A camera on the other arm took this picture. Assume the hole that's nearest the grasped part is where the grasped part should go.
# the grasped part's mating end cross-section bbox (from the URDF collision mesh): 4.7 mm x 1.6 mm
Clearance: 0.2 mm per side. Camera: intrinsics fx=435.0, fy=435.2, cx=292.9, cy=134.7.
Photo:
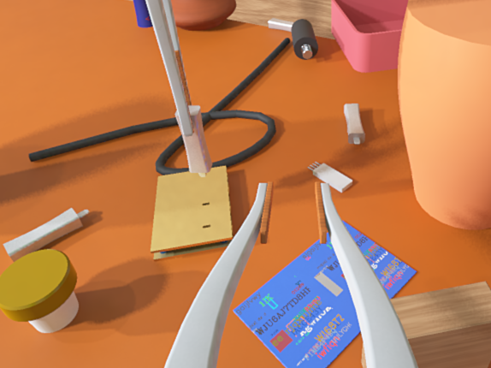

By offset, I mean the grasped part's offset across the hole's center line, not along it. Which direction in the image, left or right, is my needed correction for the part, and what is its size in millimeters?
Left, 2.3 mm
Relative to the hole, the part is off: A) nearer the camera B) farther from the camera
B
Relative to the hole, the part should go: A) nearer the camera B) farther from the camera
A
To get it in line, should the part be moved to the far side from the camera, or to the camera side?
To the camera side, 1.9 mm.
